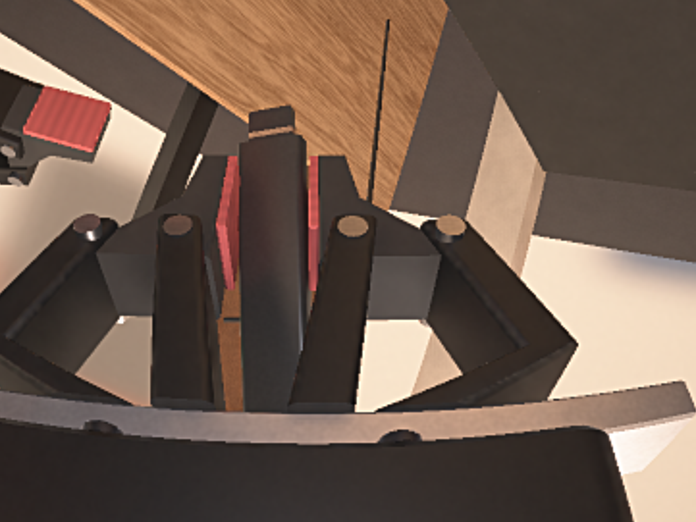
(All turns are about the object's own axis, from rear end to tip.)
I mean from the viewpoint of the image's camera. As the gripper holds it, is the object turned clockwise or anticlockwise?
Anticlockwise
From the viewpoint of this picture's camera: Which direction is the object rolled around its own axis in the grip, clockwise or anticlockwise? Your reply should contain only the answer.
Anticlockwise
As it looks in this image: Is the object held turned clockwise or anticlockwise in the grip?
Anticlockwise
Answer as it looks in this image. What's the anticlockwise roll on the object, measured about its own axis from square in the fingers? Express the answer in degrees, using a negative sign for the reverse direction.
+17
